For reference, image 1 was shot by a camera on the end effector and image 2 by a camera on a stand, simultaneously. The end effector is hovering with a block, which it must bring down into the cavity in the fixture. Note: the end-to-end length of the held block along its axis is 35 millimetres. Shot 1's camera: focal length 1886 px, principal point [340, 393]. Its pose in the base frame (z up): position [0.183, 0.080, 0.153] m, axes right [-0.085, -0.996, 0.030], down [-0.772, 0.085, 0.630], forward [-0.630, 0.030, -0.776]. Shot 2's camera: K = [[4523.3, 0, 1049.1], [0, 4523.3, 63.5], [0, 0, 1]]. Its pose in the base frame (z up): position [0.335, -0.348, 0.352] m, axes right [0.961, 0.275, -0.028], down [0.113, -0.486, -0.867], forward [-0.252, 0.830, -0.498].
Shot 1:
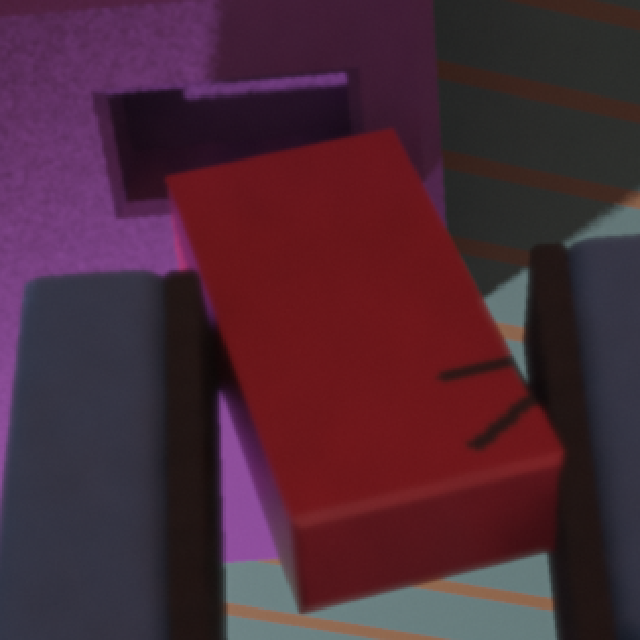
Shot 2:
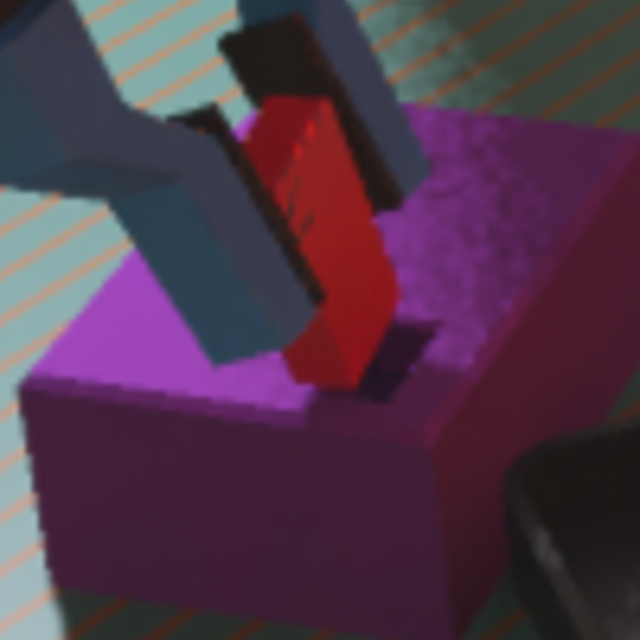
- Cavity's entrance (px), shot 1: [233, 145]
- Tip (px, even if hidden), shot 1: [282, 195]
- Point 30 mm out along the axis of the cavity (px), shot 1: [227, 403]
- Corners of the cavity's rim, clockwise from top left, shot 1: [105, 100], [346, 79], [357, 188], [125, 208]
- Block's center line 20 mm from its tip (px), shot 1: [360, 374]
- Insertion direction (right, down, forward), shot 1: [-0.03, -0.63, 0.78]
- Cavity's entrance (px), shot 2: [378, 357]
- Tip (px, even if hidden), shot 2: [349, 341]
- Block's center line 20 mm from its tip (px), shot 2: [305, 230]
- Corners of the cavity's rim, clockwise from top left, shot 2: [372, 316], [438, 325], [385, 399], [316, 389]
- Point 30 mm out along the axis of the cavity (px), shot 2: [353, 156]
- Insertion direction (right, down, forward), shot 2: [0.03, 0.87, 0.50]
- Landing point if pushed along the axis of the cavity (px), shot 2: [353, 369]
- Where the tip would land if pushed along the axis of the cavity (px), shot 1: [282, 164]

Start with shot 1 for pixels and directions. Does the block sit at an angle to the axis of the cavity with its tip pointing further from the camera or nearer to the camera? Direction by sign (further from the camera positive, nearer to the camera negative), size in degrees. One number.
-3

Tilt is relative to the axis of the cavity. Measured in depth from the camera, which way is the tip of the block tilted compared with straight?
Toward the camera

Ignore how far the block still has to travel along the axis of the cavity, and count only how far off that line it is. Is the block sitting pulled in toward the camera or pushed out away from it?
Pushed out away from the camera, 2 mm.

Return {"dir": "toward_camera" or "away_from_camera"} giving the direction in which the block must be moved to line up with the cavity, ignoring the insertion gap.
{"dir": "toward_camera"}

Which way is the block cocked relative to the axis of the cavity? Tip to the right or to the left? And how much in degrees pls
14° left

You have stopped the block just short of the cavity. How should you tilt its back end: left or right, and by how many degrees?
Left, 14°
